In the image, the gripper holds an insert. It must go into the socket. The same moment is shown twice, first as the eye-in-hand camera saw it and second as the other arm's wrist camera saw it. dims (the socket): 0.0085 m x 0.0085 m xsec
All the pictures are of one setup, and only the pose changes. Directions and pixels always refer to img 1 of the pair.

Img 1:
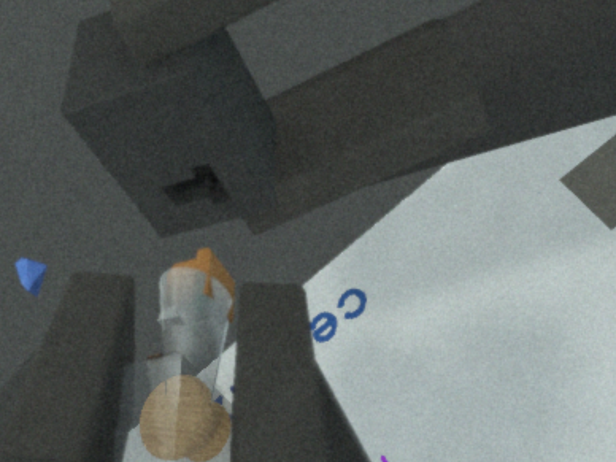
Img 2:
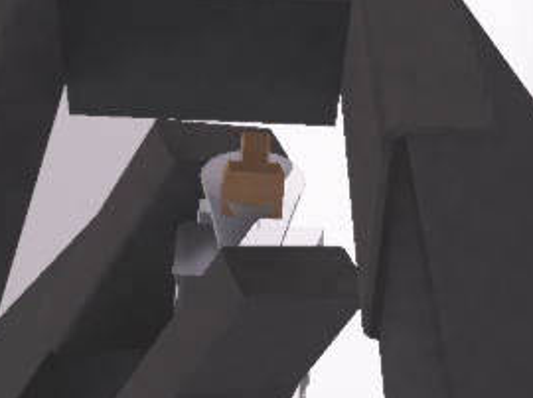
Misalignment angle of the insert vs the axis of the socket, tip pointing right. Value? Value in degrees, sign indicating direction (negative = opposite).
0

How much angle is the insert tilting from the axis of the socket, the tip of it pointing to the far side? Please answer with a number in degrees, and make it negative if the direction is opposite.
0
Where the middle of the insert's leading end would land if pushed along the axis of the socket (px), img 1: (204,187)
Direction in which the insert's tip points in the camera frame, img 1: [0.05, -0.84, 0.54]

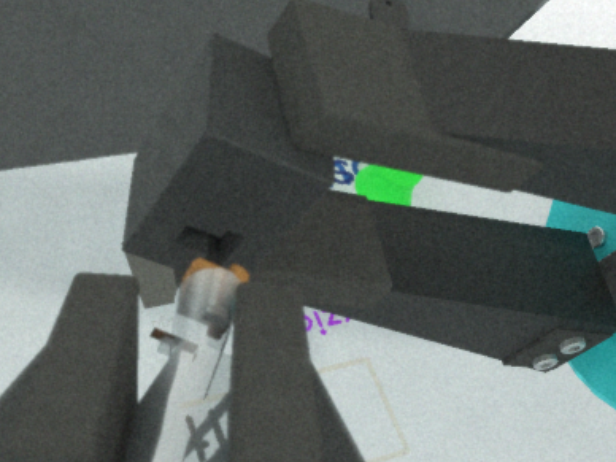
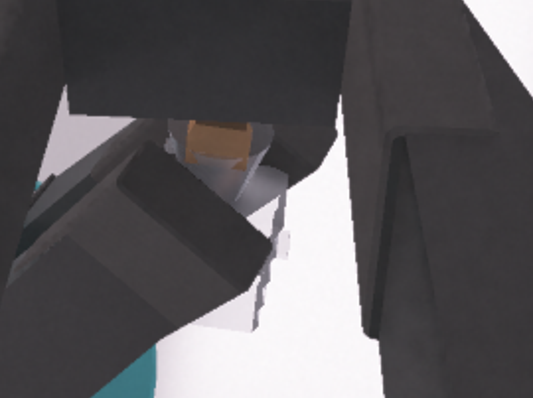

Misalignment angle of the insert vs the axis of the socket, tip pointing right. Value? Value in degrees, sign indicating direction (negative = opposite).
7

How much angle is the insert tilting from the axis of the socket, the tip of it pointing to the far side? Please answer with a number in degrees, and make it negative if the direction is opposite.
7
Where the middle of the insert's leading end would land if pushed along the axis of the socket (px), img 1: (217,228)
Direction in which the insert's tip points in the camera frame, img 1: [0.16, -0.76, 0.63]

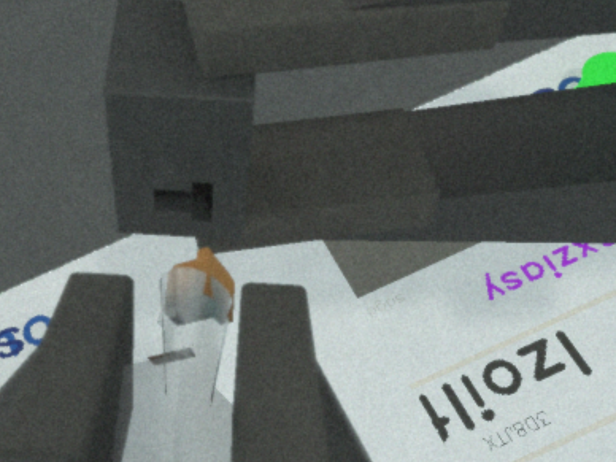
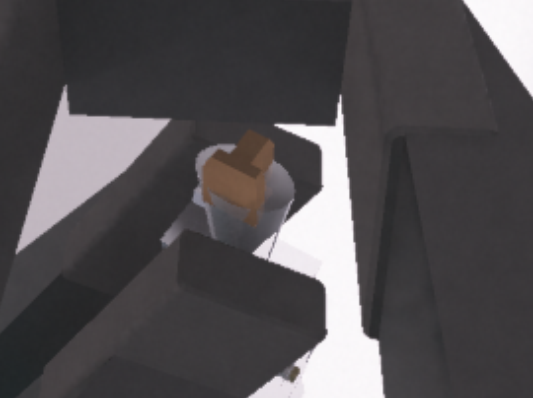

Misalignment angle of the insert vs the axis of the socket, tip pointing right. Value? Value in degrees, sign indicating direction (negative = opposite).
0

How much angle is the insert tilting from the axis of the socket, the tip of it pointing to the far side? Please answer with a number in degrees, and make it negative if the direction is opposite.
0
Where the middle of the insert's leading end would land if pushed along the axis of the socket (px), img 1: (203,198)
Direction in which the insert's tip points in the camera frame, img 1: [0.05, -0.84, 0.54]

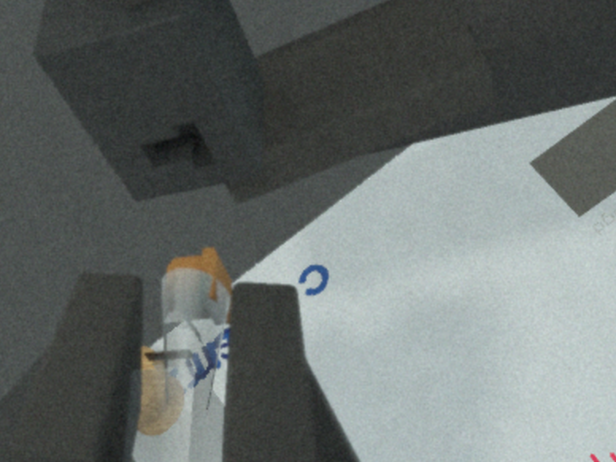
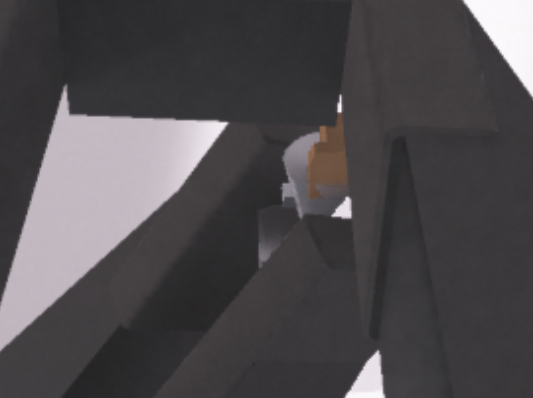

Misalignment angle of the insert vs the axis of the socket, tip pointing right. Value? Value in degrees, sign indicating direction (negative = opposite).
0

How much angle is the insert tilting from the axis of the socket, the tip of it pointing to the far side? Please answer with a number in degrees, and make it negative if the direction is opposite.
-3
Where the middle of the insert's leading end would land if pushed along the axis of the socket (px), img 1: (203,196)
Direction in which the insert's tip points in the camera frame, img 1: [0.06, -0.89, 0.46]

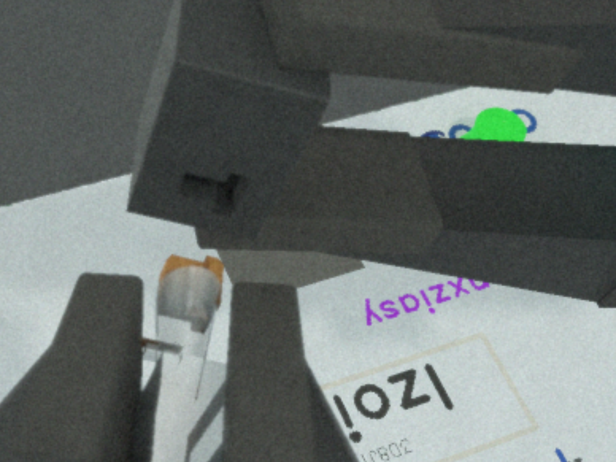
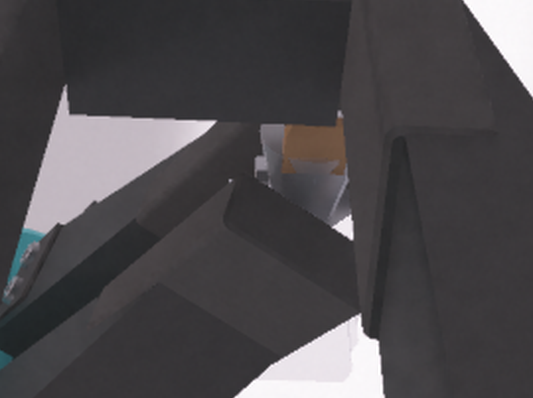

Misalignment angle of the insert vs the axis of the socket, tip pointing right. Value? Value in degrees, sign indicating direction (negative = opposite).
1

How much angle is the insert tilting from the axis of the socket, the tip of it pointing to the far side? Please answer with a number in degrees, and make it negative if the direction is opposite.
1
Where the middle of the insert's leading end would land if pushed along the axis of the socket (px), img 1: (194,222)
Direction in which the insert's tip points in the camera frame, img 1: [0.06, -0.83, 0.56]

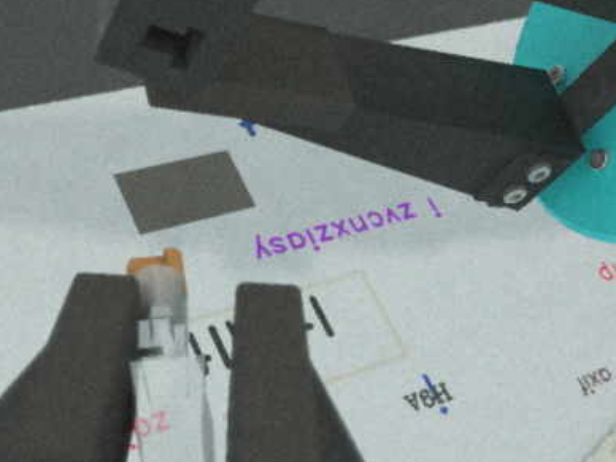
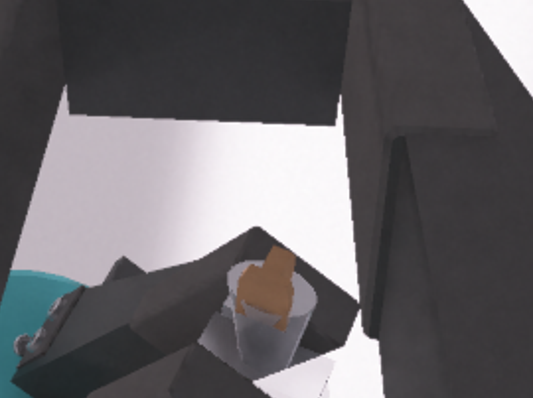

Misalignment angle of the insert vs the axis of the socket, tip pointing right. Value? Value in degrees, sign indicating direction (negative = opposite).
-7

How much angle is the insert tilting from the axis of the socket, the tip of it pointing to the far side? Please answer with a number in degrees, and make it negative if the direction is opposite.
-1
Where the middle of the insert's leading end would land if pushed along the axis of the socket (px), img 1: (161,60)
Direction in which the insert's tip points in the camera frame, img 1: [-0.13, -0.85, 0.50]
